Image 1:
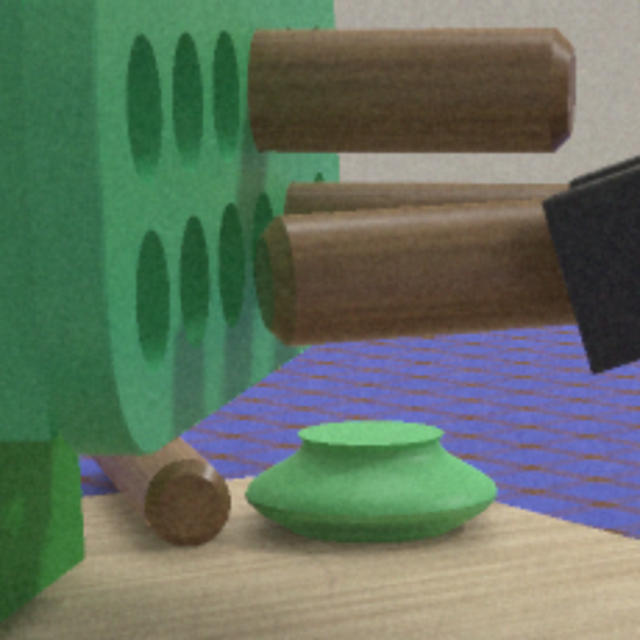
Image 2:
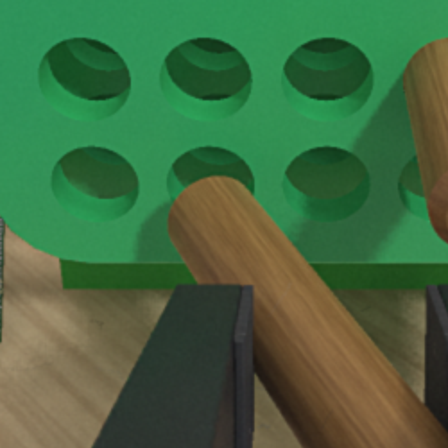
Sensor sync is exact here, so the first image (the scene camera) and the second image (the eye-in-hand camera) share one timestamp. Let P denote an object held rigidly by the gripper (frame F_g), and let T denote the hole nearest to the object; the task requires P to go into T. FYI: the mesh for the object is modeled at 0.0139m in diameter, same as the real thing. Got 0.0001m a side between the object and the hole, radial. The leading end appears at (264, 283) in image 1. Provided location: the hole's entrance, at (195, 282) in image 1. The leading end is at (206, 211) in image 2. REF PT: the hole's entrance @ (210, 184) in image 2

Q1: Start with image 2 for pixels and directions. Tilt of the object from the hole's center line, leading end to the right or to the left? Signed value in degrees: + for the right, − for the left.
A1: -23

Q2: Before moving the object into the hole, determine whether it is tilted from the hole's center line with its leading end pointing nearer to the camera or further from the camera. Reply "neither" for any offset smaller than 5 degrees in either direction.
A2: further

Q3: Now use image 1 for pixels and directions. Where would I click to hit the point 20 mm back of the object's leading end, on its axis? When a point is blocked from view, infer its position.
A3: (438, 271)

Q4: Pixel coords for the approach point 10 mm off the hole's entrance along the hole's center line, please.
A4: (282, 283)

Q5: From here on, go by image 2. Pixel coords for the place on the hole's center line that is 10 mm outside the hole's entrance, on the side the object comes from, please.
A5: (205, 218)

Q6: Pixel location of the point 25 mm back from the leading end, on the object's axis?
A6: (268, 296)

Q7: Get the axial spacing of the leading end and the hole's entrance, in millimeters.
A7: 7.9 mm

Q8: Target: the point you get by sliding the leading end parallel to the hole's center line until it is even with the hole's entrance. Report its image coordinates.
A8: (210, 184)

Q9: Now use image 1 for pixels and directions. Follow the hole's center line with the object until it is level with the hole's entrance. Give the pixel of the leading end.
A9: (195, 282)

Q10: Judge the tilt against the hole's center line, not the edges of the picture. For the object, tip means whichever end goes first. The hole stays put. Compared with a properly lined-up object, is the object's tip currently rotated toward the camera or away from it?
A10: The tip is rotated 24° toward the camera.

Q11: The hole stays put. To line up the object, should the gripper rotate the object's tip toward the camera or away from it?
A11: Rotate the tip 24° away from the camera.
